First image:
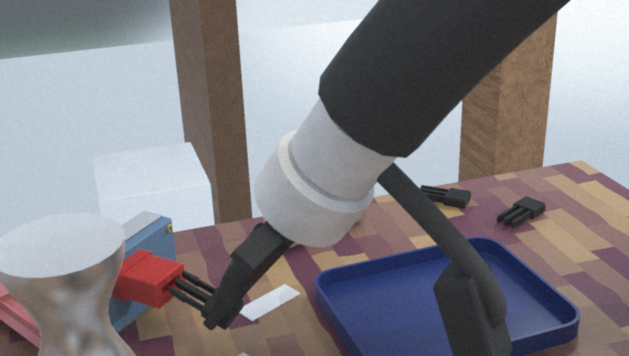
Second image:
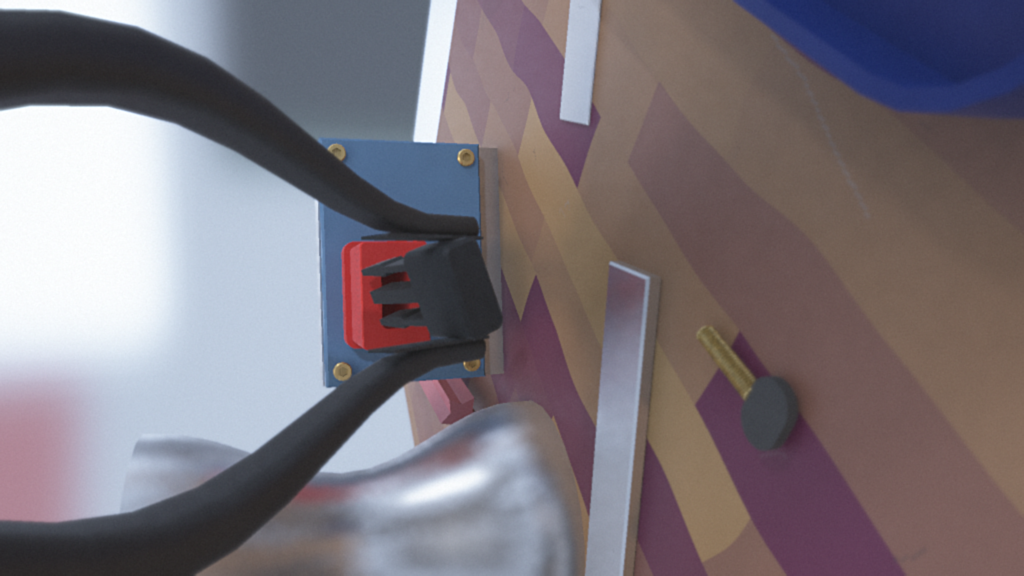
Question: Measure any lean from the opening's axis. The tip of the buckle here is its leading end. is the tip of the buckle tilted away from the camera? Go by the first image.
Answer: no
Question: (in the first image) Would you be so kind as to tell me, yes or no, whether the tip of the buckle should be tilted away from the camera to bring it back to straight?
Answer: Yes
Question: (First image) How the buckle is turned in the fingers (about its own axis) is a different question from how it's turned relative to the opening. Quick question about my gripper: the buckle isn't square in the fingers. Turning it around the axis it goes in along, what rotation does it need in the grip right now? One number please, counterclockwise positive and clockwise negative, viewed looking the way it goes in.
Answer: -19°
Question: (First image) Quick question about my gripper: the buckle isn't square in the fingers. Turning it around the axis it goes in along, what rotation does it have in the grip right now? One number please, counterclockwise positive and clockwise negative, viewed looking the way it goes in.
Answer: 19°
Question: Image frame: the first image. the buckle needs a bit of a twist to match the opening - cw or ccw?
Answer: cw
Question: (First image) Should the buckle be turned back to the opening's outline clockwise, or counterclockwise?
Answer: clockwise
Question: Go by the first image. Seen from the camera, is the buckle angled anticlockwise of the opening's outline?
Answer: Yes
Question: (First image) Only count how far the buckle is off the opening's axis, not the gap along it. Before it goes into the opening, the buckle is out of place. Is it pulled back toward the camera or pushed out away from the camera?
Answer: Pulled back
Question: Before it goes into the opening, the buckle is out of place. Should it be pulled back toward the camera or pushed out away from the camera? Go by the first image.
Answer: Pushed out
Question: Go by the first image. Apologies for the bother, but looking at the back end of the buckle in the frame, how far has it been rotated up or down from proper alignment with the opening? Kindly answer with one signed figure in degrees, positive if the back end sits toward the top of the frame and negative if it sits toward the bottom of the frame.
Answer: -13°
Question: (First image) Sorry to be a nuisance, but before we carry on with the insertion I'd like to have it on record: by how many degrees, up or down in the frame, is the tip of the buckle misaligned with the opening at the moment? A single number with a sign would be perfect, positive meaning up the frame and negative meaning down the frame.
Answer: +13°
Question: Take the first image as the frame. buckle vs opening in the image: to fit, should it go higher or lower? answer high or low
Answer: low
